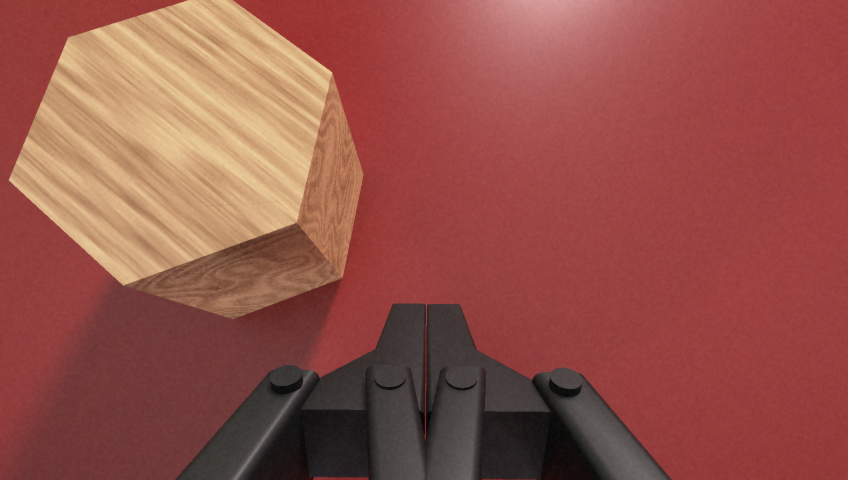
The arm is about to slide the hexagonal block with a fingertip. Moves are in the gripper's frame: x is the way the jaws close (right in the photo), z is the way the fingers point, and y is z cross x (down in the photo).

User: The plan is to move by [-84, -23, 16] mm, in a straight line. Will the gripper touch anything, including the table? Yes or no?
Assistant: Yes

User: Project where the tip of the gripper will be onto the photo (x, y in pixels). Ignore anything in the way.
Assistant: [25, 193]

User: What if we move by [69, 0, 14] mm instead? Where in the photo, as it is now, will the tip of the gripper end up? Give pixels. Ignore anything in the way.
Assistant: [734, 299]
